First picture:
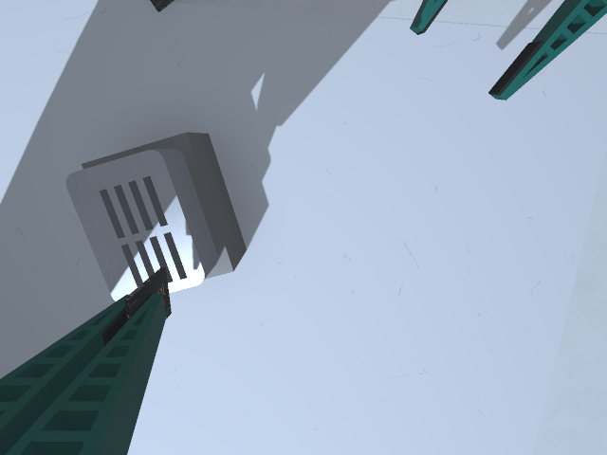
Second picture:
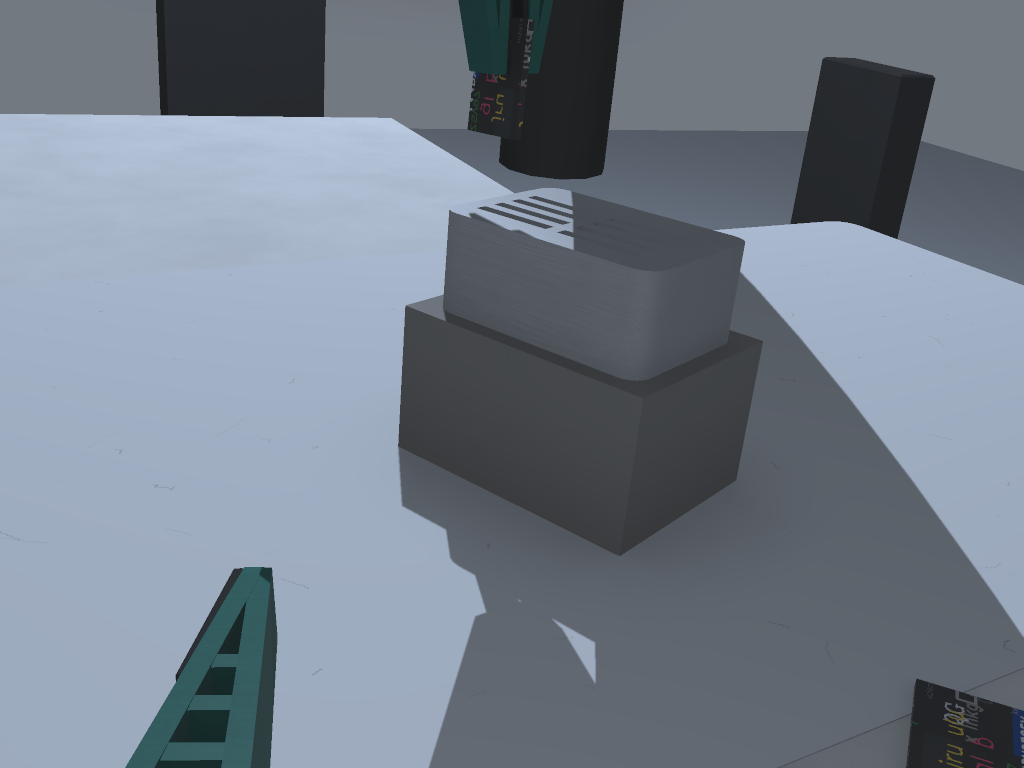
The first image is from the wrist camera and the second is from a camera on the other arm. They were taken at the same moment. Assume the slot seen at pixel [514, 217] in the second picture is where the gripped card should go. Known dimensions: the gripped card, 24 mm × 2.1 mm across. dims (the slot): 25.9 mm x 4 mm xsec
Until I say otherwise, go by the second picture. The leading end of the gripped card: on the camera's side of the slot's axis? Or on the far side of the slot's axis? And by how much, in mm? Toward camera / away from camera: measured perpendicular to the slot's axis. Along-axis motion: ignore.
far side, 7 mm

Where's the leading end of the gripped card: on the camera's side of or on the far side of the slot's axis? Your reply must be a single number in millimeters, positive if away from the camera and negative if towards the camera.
7

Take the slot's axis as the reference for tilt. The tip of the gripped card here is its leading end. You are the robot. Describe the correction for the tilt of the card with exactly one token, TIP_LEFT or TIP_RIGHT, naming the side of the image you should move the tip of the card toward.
TIP_RIGHT

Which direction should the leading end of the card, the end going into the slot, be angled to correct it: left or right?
right

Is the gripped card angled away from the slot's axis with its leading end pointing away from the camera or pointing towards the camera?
towards

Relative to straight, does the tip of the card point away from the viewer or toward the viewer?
toward

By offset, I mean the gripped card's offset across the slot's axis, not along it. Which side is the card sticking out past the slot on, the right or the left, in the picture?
left

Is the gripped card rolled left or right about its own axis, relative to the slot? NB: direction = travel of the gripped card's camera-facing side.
left
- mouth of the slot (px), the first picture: x=175, y=256
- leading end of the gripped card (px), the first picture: x=166, y=290
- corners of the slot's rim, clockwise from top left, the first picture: x=163, y=233, x=170, y=231, x=187, y=277, x=180, y=279
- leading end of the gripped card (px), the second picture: x=493, y=135
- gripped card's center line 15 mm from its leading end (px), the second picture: x=499, y=80
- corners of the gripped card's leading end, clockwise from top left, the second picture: x=467, y=129, x=473, y=130, x=520, y=140, x=514, y=140
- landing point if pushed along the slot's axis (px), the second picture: x=487, y=208
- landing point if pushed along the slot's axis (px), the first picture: x=181, y=275

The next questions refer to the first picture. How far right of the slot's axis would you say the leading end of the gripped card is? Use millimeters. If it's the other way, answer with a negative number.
3

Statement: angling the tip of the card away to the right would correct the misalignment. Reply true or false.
false

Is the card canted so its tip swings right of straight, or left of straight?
Right
